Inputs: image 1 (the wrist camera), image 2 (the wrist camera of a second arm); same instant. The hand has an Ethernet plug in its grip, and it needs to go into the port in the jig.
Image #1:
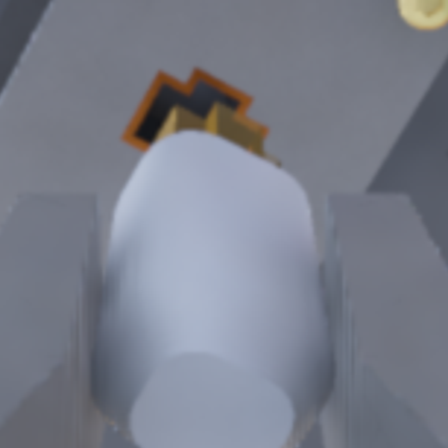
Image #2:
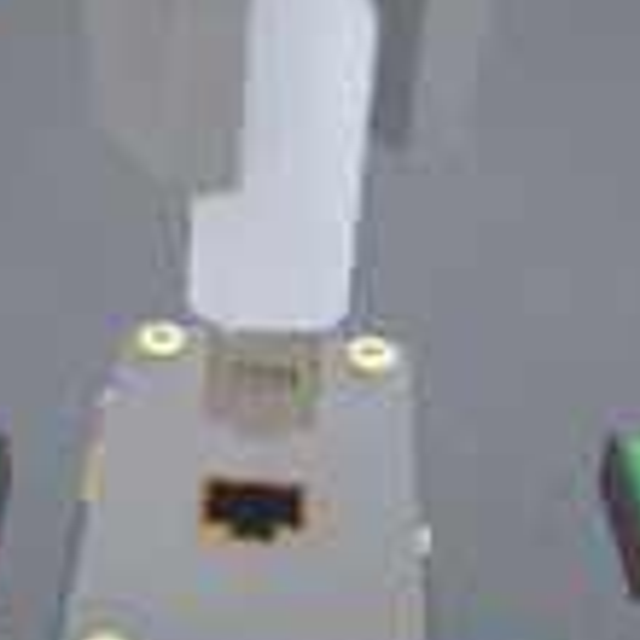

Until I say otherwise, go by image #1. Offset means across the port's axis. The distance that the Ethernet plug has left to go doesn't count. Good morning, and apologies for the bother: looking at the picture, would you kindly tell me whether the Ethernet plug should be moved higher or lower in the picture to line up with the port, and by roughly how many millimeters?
Lower, by 1.9 mm

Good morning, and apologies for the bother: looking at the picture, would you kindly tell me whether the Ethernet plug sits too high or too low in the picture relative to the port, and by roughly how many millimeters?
Too high, by 1.9 mm

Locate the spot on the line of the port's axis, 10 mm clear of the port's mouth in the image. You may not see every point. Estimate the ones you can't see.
[198, 157]

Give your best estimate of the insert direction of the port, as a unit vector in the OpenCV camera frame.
[-0.05, -0.28, 0.96]

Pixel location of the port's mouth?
[195, 134]

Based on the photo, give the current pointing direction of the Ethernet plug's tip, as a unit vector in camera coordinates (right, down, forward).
[0.00, -0.36, 0.93]

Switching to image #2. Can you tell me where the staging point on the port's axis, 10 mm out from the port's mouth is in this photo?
[257, 446]

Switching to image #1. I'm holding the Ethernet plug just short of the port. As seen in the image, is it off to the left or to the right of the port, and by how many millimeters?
To the right, 1.0 mm

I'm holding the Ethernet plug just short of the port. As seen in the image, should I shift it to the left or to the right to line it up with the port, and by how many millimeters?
To the left, 1.0 mm

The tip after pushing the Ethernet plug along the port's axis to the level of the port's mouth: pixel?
[204, 117]

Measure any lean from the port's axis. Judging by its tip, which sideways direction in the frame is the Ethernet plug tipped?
Right

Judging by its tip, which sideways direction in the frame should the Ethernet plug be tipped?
Left

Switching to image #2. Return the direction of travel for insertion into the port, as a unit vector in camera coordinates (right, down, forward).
[-0.07, 0.73, 0.68]

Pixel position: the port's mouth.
[253, 504]

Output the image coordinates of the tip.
[260, 411]

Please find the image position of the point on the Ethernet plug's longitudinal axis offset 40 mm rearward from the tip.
[284, 66]

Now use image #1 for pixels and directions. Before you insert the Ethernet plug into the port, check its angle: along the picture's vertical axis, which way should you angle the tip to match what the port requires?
Down

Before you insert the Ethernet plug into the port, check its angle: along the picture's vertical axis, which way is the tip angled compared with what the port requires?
Up

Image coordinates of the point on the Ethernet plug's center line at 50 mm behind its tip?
[211, 412]

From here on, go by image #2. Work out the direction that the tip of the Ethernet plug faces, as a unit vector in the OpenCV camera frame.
[-0.07, 0.80, 0.60]

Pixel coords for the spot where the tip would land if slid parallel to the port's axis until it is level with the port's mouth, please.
[253, 517]

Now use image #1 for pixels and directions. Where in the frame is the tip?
[212, 158]
